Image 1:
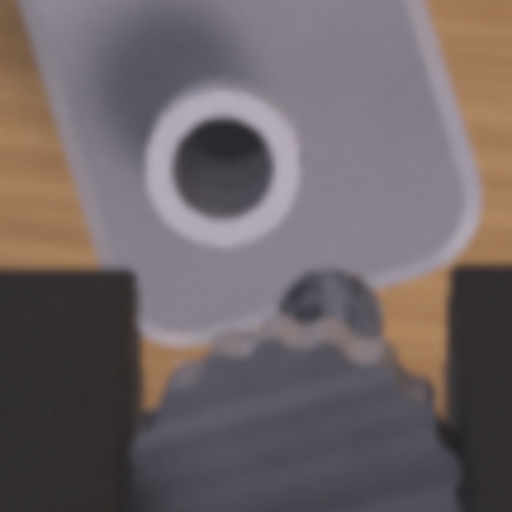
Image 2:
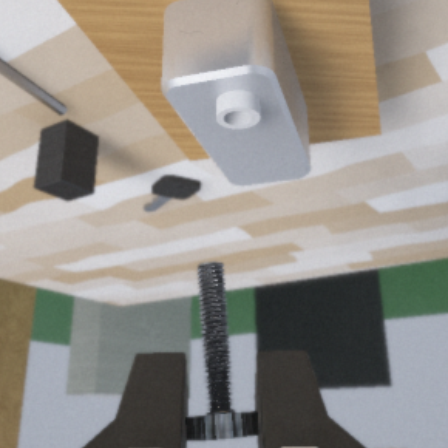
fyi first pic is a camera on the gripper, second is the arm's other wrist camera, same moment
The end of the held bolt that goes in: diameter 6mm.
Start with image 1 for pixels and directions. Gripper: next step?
Swing the held bolt's tail end 4 degrees right, pivoting on its tip. Shift the held bolt 6.7 mm left and 1.0 mm toward the top of the picture. Then slide it straight in.

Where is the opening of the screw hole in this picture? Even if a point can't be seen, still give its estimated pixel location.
[222, 168]

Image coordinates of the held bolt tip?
[331, 321]

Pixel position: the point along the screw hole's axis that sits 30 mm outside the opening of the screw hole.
[211, 276]

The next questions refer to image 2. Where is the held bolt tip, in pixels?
[210, 264]

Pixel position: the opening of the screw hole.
[238, 118]

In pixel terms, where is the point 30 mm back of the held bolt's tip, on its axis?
[221, 416]

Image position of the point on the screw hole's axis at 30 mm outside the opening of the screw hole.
[240, 239]

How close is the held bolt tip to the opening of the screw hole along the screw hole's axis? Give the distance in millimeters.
35.9 mm

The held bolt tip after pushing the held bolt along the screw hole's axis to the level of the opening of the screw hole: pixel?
[210, 116]

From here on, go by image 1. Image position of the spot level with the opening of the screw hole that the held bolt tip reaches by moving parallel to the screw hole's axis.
[320, 182]

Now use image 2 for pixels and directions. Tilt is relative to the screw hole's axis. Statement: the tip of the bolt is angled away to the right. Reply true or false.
false
